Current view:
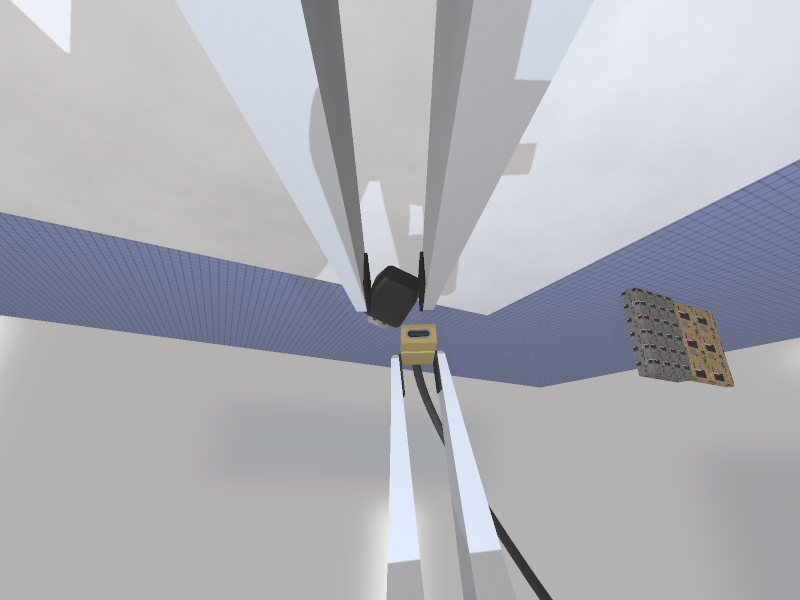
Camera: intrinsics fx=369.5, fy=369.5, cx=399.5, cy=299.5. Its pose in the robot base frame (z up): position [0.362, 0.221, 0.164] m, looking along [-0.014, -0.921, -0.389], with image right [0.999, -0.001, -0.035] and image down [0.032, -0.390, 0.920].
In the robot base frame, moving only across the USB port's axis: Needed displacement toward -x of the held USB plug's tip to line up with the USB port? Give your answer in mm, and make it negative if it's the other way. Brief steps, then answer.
Move to the right ≈ 15.5 mm, along [1.00, 0.00, -0.04]
Move further from the camera ≈ 0.9 mm, along [-0.04, -0.15, -0.99]
x: 15.5 × 1.0 + 0.9 × -0.04 = 15.5 mm
Answer: -15.5
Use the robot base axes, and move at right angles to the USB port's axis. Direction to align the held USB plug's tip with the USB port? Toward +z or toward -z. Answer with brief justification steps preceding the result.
Move to the right ≈ 15.5 mm, along [1.00, 0.00, -0.04]
Move further from the camera ≈ 0.9 mm, along [-0.04, -0.15, -0.99]
z: 15.5 × -0.04 + 0.9 × -0.99 = -1.5 mm
Answer: -z
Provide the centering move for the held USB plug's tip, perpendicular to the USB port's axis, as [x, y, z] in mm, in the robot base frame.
[15.4, -0.2, -1.6]
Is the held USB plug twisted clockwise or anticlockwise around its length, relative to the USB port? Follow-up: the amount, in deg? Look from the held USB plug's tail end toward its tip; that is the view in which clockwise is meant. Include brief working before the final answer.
Across its tip, its midline runs from (367, 318) to (387, 328)
Matched to the USB port, that would run from (366, 321) to (388, 324)
So it's rolled about 21° clockwise
Answer: Clockwise, 21 degrees
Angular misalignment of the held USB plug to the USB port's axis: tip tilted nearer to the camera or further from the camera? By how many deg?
Nearer, 3 degrees
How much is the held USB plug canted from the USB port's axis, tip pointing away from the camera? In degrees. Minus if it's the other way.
-3
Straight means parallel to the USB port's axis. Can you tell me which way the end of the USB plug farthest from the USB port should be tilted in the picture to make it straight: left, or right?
Left
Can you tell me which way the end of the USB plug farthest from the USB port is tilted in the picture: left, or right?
Right
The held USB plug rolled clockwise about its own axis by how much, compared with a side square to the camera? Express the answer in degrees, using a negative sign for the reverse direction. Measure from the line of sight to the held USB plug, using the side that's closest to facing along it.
-4
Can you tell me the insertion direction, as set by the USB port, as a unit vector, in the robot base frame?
[0.01, -0.99, 0.15]
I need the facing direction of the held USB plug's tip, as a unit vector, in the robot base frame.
[-0.30, -0.93, 0.20]
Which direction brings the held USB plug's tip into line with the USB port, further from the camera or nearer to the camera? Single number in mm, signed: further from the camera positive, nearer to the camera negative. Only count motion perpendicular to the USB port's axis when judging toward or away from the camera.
0.9
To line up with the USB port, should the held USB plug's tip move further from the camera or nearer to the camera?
Further
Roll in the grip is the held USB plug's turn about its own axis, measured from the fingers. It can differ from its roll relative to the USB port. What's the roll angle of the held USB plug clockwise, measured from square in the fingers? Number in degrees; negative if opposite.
20
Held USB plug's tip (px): (377, 323)
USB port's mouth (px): (418, 333)
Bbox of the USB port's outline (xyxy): [407, 330, 429, 337]
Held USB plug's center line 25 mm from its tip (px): (398, 284)
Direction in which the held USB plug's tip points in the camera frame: [-0.31, 0.54, 0.78]
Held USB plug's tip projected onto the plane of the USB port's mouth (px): (379, 336)
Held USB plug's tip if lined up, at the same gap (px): (419, 320)
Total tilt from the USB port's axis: 18 degrees
